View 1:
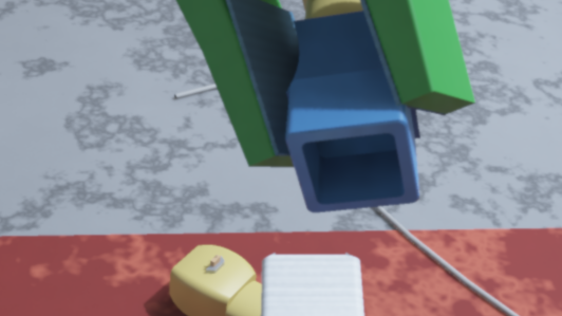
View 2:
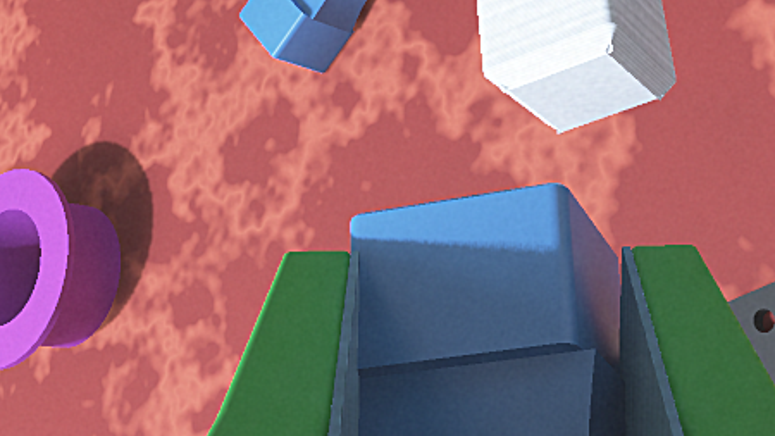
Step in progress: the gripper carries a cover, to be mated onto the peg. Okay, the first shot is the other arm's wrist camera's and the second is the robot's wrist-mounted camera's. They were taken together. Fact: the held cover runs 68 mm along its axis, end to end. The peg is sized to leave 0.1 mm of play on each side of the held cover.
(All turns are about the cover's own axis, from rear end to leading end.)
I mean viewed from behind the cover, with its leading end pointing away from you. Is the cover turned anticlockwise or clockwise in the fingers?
Anticlockwise
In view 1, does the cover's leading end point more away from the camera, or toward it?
Toward
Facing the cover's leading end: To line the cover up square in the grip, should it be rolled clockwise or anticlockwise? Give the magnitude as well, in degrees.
Anticlockwise, 20°
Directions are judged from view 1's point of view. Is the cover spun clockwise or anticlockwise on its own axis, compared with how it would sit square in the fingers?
Clockwise
